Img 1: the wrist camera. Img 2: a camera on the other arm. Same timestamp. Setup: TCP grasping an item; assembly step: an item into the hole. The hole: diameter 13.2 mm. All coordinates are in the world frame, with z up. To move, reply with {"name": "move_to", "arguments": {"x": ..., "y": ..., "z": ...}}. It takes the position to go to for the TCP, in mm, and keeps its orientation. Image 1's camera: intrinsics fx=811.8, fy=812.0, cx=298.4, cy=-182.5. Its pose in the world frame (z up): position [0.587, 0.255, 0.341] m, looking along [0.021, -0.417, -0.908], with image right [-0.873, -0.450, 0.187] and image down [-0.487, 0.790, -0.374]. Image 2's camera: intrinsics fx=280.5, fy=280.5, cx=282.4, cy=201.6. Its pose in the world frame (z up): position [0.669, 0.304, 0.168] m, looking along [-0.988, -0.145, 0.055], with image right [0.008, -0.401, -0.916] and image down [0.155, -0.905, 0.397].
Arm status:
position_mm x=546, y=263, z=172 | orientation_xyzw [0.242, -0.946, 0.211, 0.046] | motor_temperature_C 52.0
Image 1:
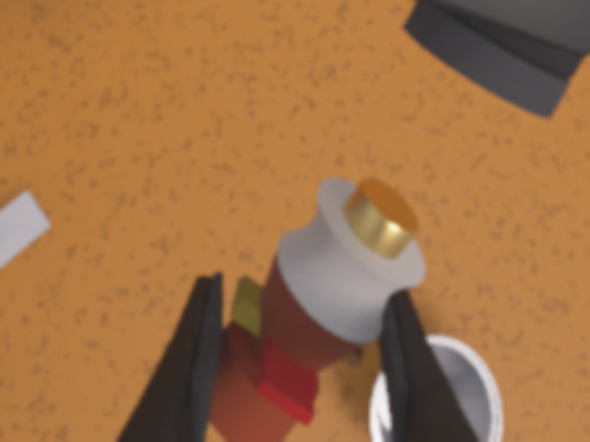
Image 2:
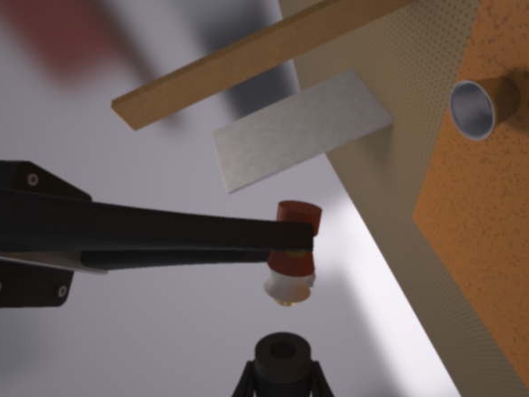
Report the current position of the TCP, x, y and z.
x=546, y=263, z=172
